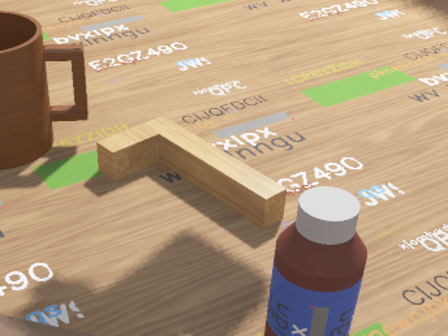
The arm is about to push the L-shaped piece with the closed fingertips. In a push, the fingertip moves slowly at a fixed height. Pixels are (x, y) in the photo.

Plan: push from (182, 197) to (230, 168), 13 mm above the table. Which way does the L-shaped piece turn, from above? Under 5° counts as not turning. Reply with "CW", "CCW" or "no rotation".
CCW
